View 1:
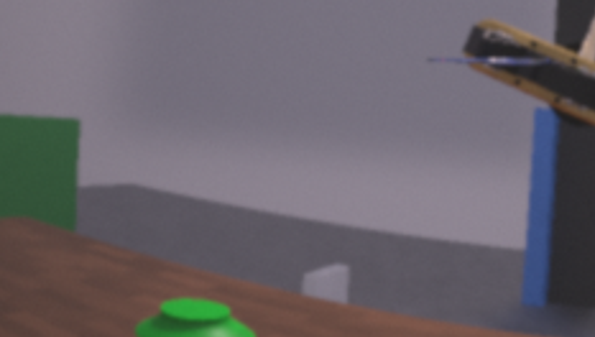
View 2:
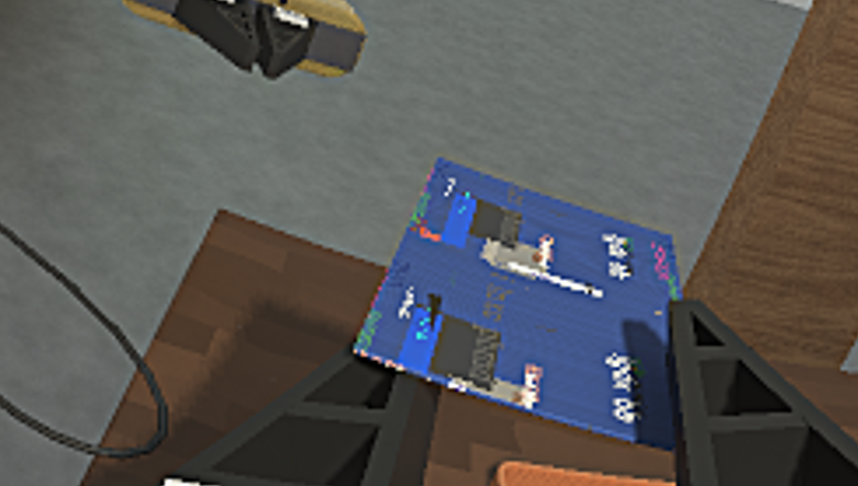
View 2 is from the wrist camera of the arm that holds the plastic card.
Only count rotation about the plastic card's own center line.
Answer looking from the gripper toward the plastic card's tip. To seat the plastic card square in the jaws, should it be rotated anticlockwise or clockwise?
Anticlockwise
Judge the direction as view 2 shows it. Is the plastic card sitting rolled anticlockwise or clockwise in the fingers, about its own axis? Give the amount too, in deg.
20° clockwise
